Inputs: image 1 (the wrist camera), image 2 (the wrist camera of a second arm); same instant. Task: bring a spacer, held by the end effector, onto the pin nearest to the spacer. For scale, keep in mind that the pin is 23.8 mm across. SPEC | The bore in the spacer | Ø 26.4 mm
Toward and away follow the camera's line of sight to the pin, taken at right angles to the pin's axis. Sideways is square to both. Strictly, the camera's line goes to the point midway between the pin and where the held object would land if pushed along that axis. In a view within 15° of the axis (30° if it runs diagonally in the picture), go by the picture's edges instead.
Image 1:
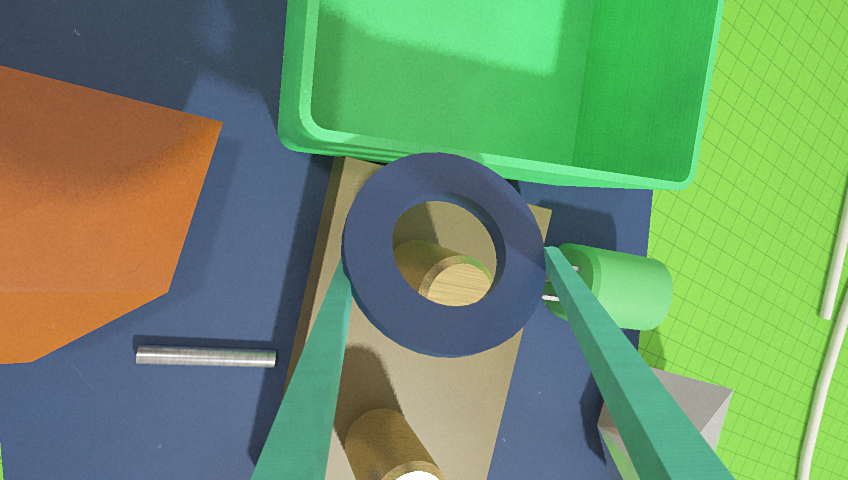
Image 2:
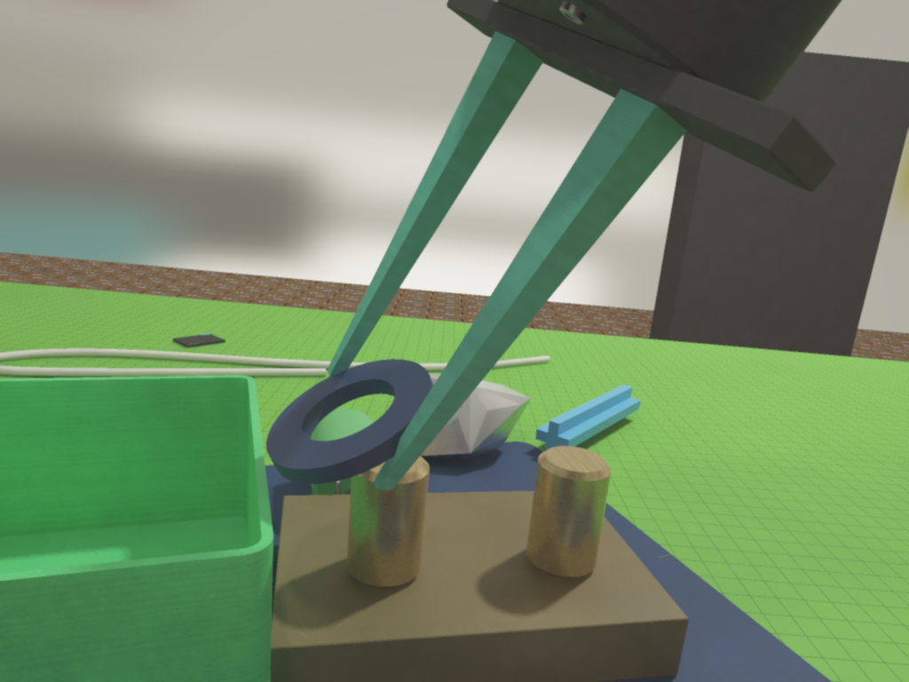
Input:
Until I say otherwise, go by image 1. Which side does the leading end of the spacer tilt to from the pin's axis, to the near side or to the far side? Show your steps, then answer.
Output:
Leading end at [443, 254]
10 mm back along its center line: [458, 239]
If it were straight, that would be at [461, 261]
The difference has a component of 10.3 px to the near side
At about 4.29 px/mm, that's 10.3 / 4.29 = 2.4 mm
Its rear end leans asin(2.4 / 10) = 14° that way, so its leading end points to the far side
Answer: Far side
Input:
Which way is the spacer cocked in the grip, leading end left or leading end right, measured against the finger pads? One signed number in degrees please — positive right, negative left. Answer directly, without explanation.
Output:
-16
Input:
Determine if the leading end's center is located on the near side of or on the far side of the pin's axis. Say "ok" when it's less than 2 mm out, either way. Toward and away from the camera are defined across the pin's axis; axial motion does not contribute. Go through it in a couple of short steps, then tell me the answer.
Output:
Image 1: leading end at [443, 254], pin at [460, 298]
Image 2: leading end at [355, 423], pin at [391, 460]
Let g be the gap along the axis, d the offset away from image 1's camera, and s the offset downward in image 1
s ≈ -8.2 mm
In image 1 it looks -8.3 mm out along the axis: 0.48 g + 0.88 d + 0.05 s = -8.3
In image 2 it looks 9.1 mm out along the axis: 0.9 g + 0.42 d - 0.05 s = 9.1
Solving: g = 18.6 mm, d = -19.1 mm
Answer: Near side
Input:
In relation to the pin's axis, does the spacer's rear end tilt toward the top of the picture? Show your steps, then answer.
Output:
Leading end at [443, 254]
10 mm back along its center line: [458, 239]
If it were straight, that would be at [461, 261]
The difference has a component of 18.5 px toward the top of the picture
At about 4.76 px/mm, that's 18.5 / 4.76 = 3.9 mm
Its rear end leans asin(3.9 / 10) = 23° that way, so its leading end points toward the bottom of the picture
Answer: Yes
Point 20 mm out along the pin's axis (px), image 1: [495, 318]
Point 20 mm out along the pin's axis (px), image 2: [395, 398]
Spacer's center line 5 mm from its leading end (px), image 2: [348, 408]
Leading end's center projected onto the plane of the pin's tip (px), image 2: [352, 486]
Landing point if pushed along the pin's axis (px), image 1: [415, 243]
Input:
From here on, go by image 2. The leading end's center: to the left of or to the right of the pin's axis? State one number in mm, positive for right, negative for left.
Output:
-10.7
